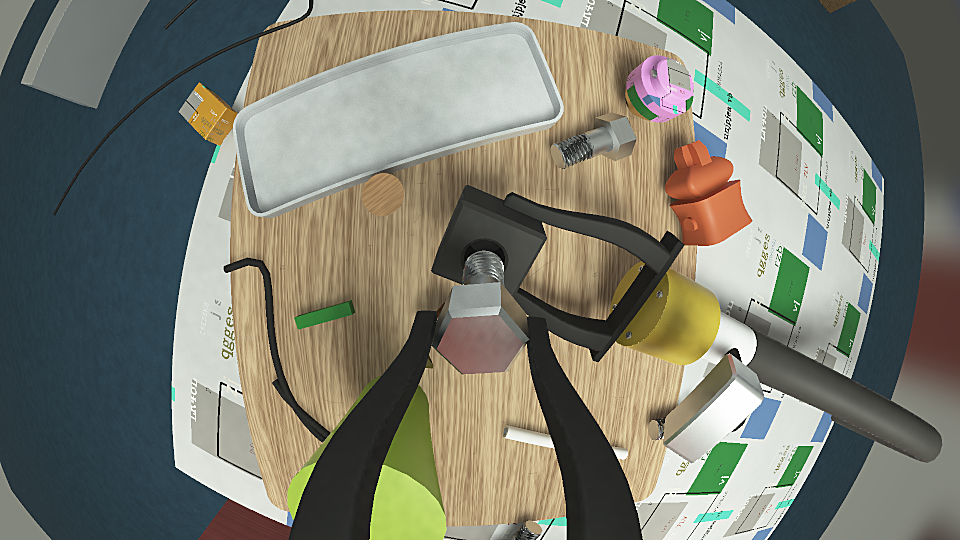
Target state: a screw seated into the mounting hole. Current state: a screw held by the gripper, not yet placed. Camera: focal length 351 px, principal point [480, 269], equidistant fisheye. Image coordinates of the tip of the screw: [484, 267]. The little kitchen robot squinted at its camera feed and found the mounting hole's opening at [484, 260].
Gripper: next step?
Shift the screw 2.0 mm toward the viewer. Then guide it straight in.
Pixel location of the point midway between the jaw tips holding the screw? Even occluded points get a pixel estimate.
[481, 318]
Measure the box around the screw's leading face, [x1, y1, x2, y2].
[466, 250, 502, 282]
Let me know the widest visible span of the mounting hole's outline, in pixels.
41
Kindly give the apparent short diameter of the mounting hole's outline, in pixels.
37
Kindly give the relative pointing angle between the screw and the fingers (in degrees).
0
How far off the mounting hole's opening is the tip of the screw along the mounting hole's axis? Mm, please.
3.6 mm
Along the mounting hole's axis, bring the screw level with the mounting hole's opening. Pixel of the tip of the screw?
[484, 263]
